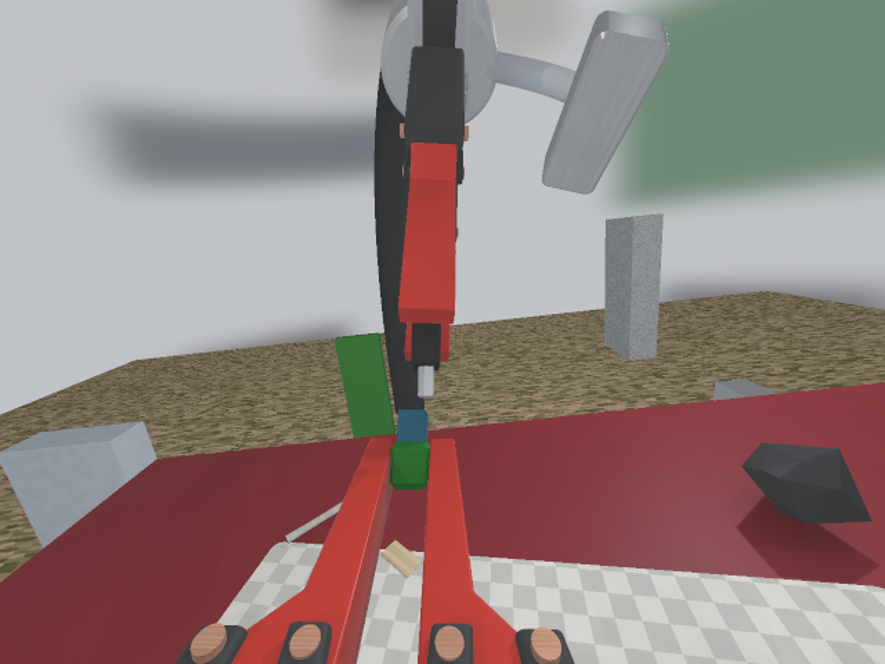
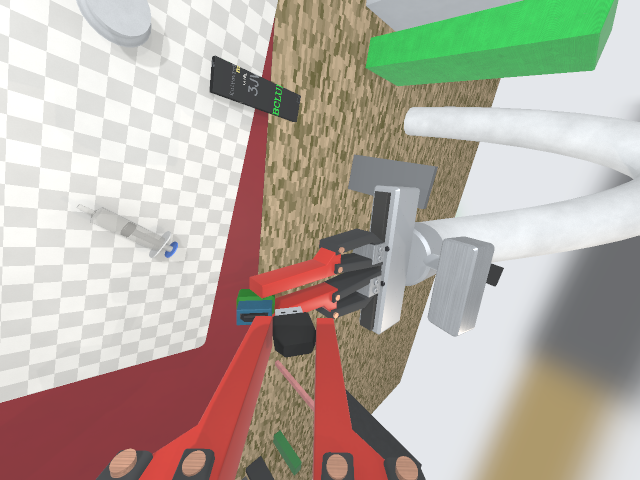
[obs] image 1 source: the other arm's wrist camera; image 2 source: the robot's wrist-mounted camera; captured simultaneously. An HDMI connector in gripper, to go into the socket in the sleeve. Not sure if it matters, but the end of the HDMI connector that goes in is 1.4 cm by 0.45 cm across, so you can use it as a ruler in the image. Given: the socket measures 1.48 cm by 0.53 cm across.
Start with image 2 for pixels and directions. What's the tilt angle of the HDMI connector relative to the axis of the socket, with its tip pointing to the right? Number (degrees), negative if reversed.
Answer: -6
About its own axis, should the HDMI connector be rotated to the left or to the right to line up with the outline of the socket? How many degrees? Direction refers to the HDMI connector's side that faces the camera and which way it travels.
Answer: 2° right
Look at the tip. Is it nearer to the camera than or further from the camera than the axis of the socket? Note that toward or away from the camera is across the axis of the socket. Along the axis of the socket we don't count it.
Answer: nearer
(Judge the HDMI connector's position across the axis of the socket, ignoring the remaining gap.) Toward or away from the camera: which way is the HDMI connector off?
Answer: Toward the camera
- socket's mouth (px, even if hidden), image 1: x=414, y=411
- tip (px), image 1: x=425, y=397
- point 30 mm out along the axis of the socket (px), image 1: x=417, y=331
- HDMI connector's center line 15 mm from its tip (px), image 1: x=426, y=349
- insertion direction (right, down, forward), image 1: [-0.01, 0.94, -0.33]
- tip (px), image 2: x=287, y=311
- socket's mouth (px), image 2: x=254, y=317
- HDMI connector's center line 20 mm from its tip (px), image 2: x=294, y=334
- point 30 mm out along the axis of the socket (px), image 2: x=248, y=357
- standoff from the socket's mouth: 3.0 mm
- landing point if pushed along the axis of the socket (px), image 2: x=287, y=308
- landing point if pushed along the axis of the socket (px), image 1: x=425, y=406
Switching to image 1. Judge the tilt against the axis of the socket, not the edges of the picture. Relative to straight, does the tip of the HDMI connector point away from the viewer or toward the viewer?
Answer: away
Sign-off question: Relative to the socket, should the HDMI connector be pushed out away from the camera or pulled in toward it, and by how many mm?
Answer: Out away from the camera, 18.1 mm
